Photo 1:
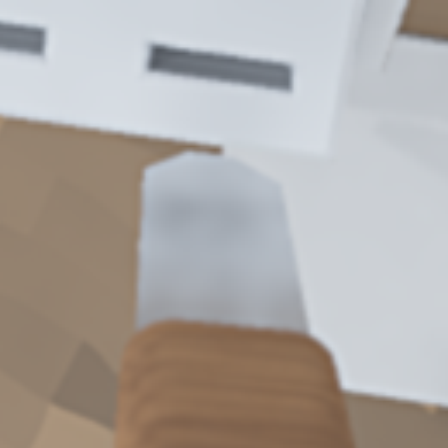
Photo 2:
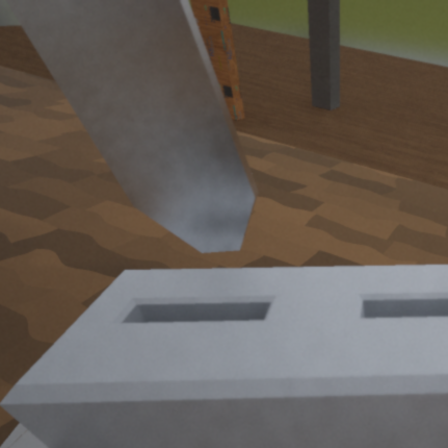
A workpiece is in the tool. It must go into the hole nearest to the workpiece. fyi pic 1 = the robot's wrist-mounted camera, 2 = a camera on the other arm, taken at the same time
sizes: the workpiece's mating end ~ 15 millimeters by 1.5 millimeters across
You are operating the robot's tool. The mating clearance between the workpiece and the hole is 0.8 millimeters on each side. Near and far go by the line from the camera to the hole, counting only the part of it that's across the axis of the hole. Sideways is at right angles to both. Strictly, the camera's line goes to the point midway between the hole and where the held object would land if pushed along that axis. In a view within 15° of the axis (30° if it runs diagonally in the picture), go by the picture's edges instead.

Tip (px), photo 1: [210, 157]
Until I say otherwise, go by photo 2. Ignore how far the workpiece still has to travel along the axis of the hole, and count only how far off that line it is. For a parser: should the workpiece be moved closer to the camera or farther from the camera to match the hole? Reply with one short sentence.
It should be moved closer to the camera.
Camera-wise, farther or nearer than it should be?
Farther
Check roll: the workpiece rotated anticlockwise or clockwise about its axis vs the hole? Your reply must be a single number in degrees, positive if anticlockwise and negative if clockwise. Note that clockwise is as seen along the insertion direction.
0
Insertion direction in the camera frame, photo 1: [0.03, -0.58, 0.82]
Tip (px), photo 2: [221, 249]
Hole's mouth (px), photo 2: [197, 308]
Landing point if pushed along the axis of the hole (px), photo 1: [211, 151]
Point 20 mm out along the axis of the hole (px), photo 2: [118, 145]
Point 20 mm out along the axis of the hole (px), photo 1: [214, 135]
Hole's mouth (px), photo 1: [221, 69]
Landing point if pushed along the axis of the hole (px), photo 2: [226, 261]
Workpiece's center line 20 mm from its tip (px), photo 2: [147, 98]
